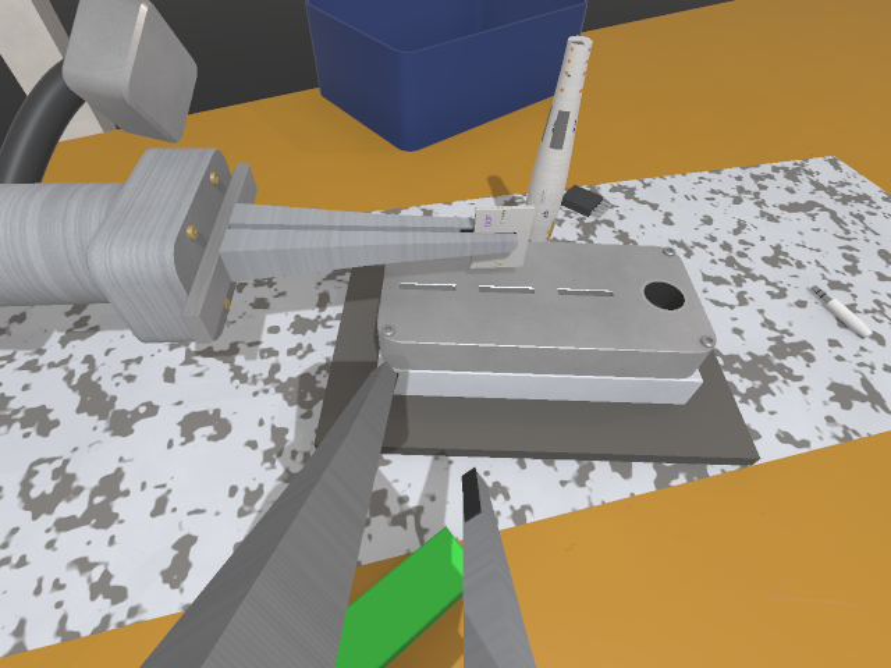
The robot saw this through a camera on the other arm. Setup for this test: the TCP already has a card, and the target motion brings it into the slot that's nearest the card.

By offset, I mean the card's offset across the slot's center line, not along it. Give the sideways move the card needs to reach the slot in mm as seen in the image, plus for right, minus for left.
+7 mm
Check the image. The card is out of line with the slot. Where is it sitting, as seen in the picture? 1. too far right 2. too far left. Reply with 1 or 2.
2
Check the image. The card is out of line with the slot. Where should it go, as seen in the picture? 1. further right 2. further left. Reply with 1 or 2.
1
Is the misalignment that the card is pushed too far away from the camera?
Yes
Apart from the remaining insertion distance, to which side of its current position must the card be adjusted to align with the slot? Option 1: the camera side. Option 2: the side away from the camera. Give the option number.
1
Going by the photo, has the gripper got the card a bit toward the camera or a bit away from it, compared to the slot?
A bit away from the camera, 5 mm.
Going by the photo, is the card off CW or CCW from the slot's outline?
It's off 6° CCW.
